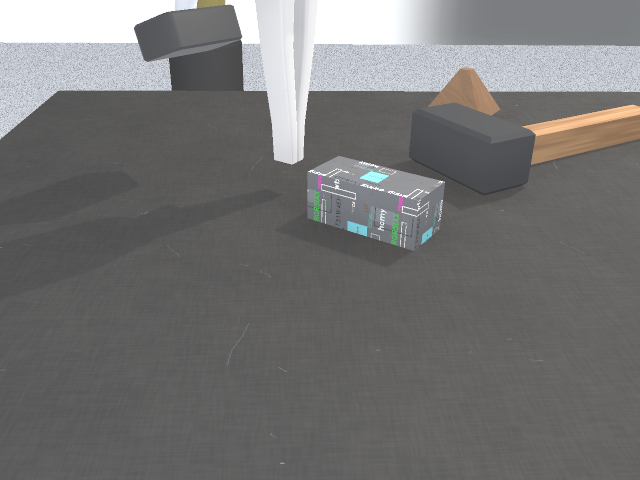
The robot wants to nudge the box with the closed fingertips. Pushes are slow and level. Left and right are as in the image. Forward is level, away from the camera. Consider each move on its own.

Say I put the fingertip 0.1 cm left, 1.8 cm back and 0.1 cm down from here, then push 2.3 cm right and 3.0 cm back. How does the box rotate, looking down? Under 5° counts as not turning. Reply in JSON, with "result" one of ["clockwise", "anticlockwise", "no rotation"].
{"result": "anticlockwise"}

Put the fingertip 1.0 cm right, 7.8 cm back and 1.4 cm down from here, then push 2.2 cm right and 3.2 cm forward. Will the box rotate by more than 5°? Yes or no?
Yes

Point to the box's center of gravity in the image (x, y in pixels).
(374, 200)

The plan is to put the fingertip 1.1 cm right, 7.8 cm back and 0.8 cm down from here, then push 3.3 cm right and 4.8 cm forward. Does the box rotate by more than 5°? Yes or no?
Yes

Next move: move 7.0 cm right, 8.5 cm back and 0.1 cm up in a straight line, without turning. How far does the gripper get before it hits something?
About 3.1 cm

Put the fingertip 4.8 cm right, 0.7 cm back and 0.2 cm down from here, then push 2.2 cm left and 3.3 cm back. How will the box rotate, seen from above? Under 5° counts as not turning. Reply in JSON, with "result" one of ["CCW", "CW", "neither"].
{"result": "CCW"}

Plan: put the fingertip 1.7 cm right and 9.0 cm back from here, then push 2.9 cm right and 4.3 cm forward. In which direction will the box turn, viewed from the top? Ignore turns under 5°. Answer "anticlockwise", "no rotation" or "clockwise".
clockwise

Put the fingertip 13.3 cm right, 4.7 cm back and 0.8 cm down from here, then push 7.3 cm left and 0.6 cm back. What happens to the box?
It slides, and turns clockwise by about 20° (seen from above).

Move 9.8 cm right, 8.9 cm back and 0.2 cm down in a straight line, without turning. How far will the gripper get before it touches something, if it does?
About 3.0 cm

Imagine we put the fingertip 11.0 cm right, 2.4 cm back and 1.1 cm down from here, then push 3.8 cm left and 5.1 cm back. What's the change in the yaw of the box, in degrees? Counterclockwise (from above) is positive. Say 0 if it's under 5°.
-39

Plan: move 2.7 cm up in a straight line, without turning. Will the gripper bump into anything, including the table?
No.

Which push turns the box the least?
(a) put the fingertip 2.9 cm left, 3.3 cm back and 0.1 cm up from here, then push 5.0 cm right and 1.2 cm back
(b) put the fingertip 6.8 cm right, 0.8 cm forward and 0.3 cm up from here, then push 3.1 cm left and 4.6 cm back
(a)

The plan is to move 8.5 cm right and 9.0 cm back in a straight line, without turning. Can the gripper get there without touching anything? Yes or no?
No
